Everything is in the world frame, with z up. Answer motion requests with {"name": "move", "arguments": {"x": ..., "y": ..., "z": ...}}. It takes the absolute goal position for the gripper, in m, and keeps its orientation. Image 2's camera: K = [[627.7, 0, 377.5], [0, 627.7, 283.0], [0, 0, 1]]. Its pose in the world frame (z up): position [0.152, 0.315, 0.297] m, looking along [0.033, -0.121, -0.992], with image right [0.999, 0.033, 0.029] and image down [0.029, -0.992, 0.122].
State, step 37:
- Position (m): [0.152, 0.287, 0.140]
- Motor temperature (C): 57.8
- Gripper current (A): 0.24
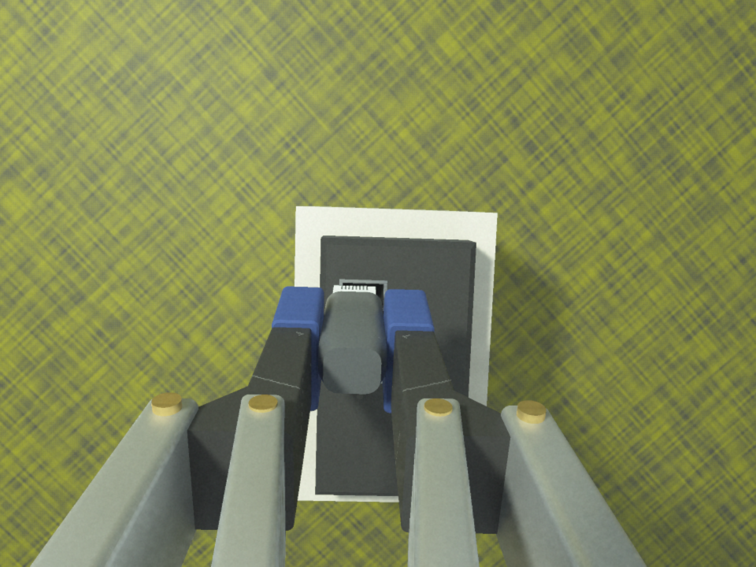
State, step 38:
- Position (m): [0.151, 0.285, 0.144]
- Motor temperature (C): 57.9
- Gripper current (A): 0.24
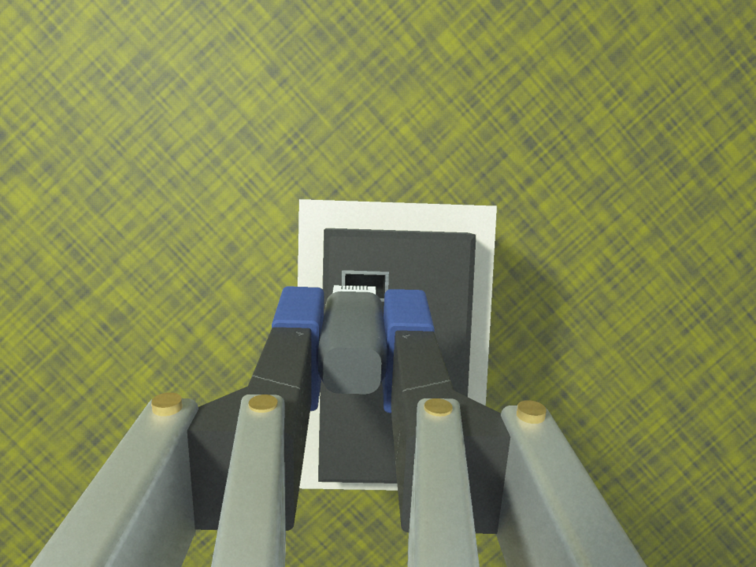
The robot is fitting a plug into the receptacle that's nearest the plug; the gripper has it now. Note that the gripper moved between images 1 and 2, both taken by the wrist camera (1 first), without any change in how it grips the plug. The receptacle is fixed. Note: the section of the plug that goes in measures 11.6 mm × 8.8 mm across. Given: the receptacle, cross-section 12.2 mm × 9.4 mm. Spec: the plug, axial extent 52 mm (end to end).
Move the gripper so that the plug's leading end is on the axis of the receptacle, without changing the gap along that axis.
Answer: {"name": "move", "arguments": {"x": 0.154, "y": 0.287, "z": 0.144}}
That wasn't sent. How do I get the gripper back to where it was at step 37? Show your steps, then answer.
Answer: Now at [0.151, 0.285, 0.144]
Move by [0.001, 0.002, -0.004]
x: 0.151 + 0.001 = 0.152
y: 0.285 + 0.002 = 0.287
z: 0.144 - 0.004 = 0.140
Final answer: {"name": "move", "arguments": {"x": 0.152, "y": 0.287, "z": 0.140}}
